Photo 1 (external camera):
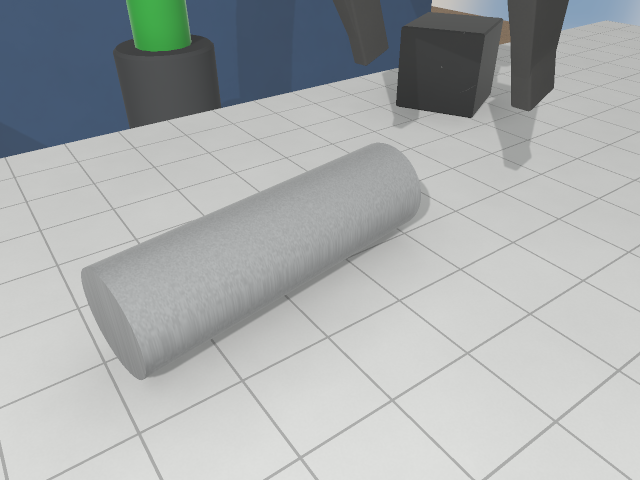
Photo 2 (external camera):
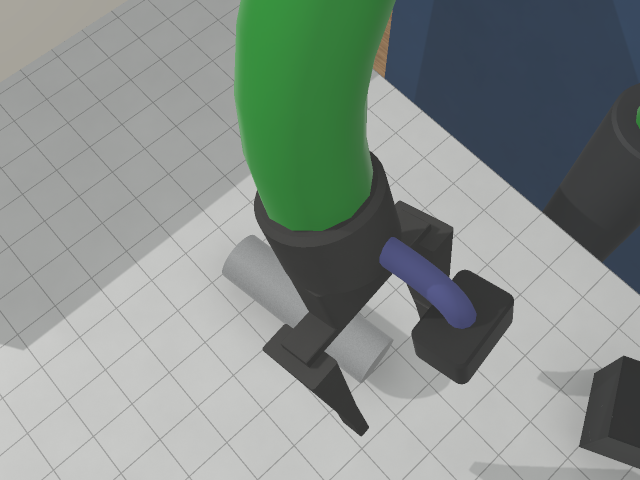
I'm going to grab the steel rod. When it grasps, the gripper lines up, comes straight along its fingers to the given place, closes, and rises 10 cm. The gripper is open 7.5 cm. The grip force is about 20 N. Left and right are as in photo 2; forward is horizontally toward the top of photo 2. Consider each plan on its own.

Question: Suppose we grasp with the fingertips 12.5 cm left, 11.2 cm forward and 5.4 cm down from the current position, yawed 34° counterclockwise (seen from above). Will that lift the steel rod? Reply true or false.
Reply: false

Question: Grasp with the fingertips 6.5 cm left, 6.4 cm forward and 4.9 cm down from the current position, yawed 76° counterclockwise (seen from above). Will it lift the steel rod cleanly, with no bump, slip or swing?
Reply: No

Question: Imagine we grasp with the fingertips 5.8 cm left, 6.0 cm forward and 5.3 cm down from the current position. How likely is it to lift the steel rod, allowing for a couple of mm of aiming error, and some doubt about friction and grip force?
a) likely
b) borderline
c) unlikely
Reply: a
